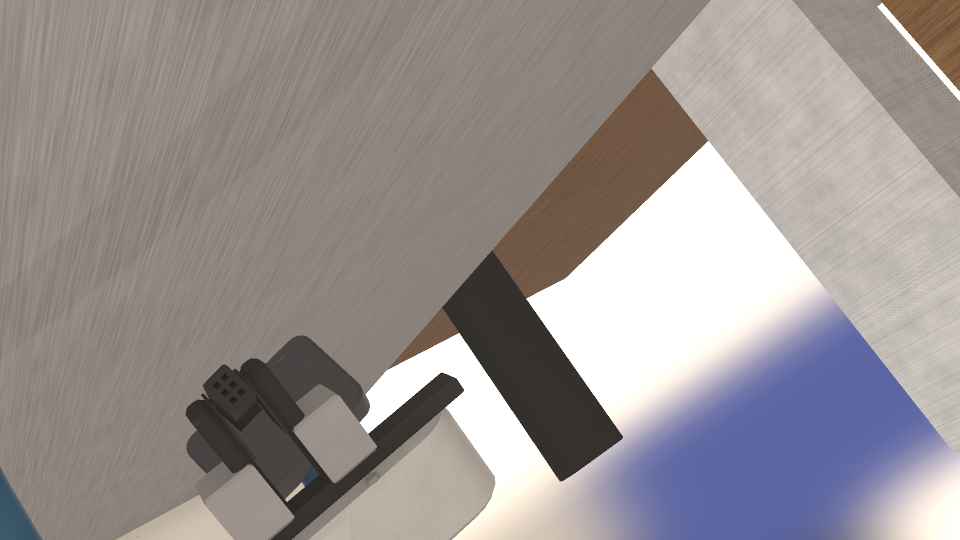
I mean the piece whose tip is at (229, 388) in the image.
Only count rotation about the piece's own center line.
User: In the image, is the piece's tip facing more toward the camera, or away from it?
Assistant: toward
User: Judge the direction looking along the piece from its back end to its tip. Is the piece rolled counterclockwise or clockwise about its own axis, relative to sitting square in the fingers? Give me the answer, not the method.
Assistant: clockwise
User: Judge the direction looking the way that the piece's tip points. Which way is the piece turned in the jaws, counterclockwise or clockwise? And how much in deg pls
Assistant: clockwise, 8°
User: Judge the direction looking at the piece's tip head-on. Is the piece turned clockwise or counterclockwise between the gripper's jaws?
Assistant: counterclockwise
